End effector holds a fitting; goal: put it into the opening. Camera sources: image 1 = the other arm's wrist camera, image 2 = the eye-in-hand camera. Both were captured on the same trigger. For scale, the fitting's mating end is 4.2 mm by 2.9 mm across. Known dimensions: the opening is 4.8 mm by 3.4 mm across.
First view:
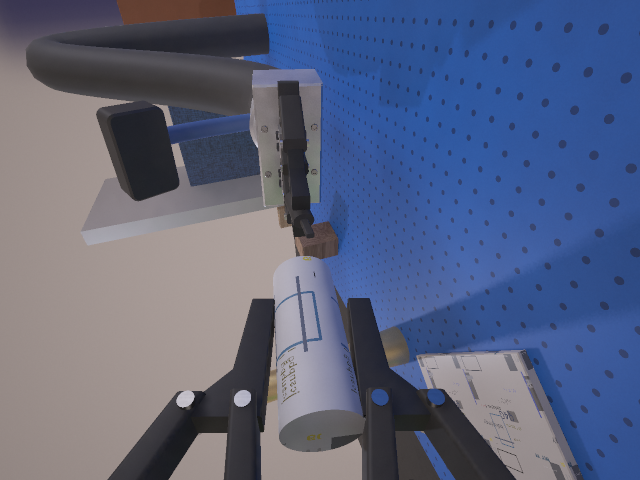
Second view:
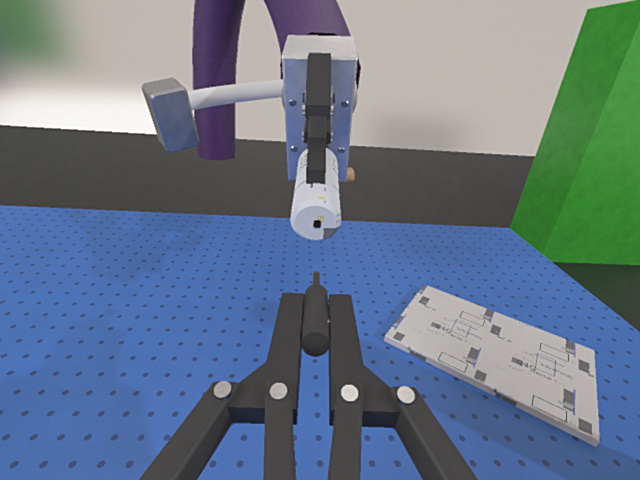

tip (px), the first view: (310, 235)
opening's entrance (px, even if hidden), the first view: (303, 276)
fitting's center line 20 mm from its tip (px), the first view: (300, 214)
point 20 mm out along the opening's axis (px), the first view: (298, 246)
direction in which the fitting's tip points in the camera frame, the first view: [0.27, 0.57, -0.78]
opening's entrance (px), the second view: (317, 224)
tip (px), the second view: (316, 275)
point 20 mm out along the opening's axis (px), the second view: (316, 251)
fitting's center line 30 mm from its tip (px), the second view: (315, 327)
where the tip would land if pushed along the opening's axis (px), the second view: (317, 234)
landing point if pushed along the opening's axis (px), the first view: (318, 275)
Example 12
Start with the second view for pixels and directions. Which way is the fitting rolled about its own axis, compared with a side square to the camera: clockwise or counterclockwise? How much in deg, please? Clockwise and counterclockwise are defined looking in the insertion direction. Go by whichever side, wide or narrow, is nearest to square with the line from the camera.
Unclear from this view: probably between 24 degrees clockwise and 9 degrees counterclockwise. A closer look or another angle would help.
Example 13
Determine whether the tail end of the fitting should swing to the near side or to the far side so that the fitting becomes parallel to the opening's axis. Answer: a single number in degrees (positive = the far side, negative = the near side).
8
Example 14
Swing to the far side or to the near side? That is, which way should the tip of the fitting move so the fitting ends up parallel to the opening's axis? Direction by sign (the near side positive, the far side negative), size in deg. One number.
8
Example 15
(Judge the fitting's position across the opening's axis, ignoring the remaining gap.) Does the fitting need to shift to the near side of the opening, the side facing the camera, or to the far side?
near
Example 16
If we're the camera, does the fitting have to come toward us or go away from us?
toward us
